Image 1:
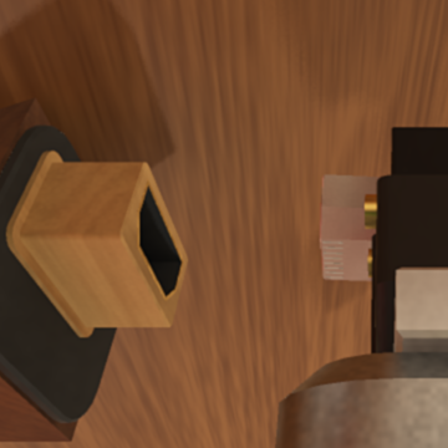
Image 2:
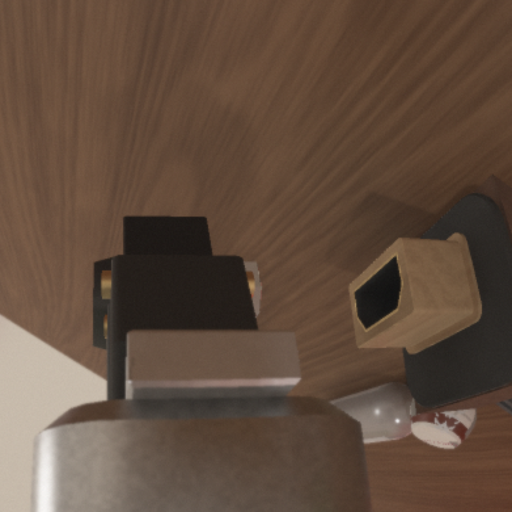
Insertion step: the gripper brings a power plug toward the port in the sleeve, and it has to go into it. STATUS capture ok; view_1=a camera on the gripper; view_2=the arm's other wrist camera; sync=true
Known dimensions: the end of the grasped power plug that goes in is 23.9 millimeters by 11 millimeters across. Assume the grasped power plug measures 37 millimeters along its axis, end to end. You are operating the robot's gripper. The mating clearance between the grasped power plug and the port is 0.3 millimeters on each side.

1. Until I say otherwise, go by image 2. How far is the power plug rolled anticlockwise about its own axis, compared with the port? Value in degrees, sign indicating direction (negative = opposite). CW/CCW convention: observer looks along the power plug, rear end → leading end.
10

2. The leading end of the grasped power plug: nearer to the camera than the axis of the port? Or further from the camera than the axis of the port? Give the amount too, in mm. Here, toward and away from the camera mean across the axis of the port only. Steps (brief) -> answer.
Image 2: leading end at [247, 308], port at [377, 297]
Image 1: leading end at [323, 234], port at [159, 249]
Let g be the gap along the axis, d the offset away from image 2's camera, and s the offset downward in image 2
s ≈ 3.0 mm
In image 2 it looks 31.4 mm out along the axis: 0.88 g + 0.48 d - 0.01 s = 31.4
In image 1 it looks -2.8 mm across the axis (down is positive): -0.84 d + 0.55 s = -2.8
Solving: g = 32.8 mm, d = 5.3 mm
Answer: Further, 5.3 mm

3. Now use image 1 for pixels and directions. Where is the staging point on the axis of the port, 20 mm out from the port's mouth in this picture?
[260, 249]

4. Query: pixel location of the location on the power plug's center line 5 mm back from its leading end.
[349, 235]

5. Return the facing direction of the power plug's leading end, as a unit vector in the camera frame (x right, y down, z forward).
[-1.00, -0.04, -0.04]

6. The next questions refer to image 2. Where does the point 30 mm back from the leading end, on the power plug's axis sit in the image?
[123, 306]

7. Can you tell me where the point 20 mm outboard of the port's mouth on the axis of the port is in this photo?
[304, 296]

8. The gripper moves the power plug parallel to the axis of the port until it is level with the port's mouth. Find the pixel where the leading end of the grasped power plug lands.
[368, 308]

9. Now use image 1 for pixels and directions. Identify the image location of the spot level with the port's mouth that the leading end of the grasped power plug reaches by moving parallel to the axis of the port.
[149, 234]

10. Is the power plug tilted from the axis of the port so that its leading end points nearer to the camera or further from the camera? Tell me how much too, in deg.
Nearer, 2°

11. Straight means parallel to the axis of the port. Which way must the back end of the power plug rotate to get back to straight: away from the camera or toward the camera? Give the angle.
Toward the camera, 2°
